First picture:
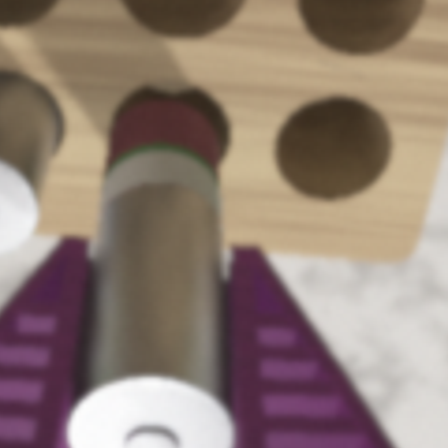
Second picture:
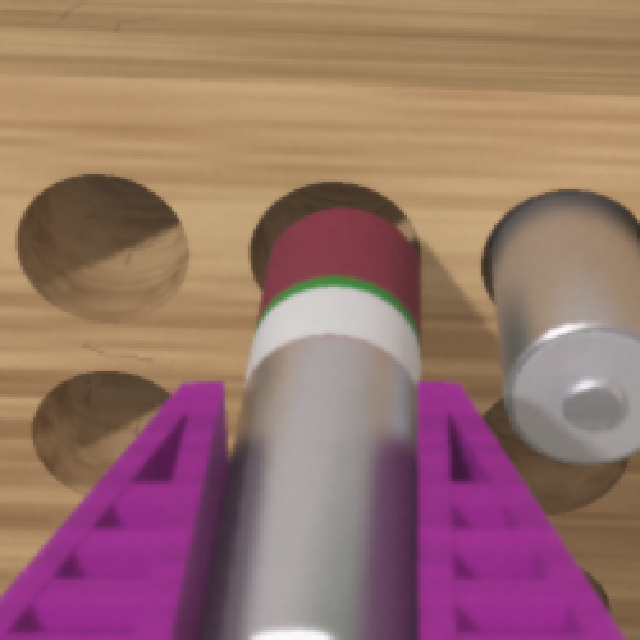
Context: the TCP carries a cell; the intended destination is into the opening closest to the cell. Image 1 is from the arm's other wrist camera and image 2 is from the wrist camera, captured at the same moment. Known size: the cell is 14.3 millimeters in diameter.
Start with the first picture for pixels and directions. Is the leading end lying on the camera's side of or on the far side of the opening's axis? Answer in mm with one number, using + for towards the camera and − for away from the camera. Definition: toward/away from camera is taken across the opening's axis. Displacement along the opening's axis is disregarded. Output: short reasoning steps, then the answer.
The first picture: leading end at (162, 147), opening at (170, 135)
The second picture: leading end at (344, 273), opening at (335, 257)
Let g be the gap along the axis, d the offset away from the first picture's camera, and s the offset to the right in the first picture
s ≈ -1.0 mm
In the first picture it looks 1.6 mm out along the axis: 0.49 g + 0.87 d + 0.01 s = 1.6
In the second picture it looks 1.4 mm out along the axis: 0.53 g - 0.84 d + 0.09 s = 1.4
Solving: g = 3.0 mm, d = 0.1 mm
Answer: -0.1
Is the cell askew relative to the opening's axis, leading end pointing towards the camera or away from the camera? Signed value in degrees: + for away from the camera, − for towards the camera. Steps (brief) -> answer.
Leading end at (162, 147)
30 mm back along its center line: (157, 294)
If it were straight, that would be at (154, 294)
The difference has a component of 0.6 px towards the camera
At about 7.56 px/mm, that's 0.6 / 7.56 = 0.1 mm
Its back end leans asin(0.1 / 30) = 0° that way
Answer: 0
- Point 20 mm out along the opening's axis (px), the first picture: (167, 221)
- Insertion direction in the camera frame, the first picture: [0.10, -0.60, 0.79]
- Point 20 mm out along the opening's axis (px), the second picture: (323, 388)
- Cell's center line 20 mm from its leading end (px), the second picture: (330, 410)
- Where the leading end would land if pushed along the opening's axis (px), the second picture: (345, 255)
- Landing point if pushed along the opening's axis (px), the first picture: (162, 136)
